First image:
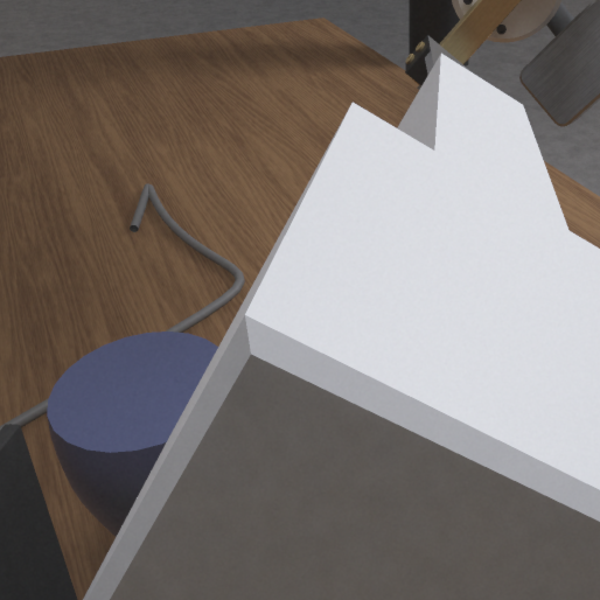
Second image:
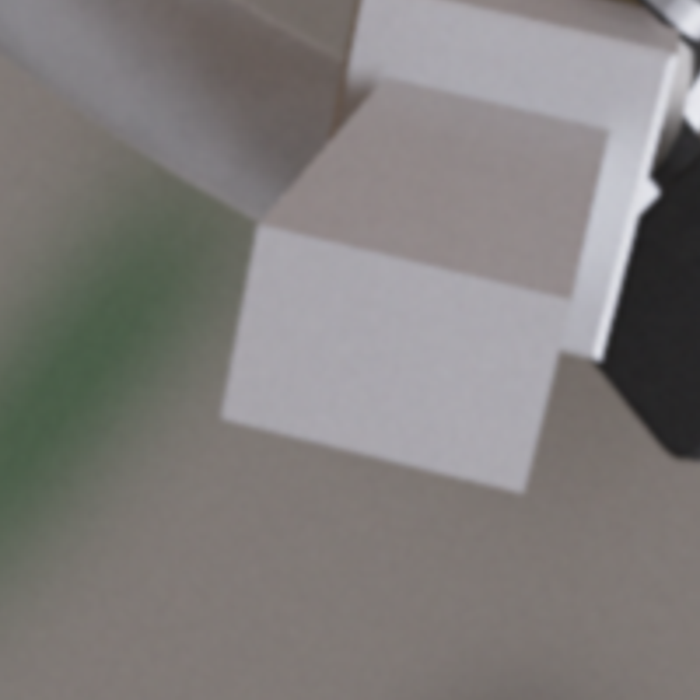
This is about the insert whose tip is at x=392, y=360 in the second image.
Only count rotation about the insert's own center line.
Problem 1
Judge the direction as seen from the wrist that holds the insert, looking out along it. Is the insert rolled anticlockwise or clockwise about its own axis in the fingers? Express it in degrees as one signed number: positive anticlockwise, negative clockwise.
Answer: -30
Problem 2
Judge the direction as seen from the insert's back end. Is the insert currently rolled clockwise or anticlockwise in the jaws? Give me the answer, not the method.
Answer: clockwise
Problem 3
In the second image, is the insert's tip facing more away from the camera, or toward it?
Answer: toward
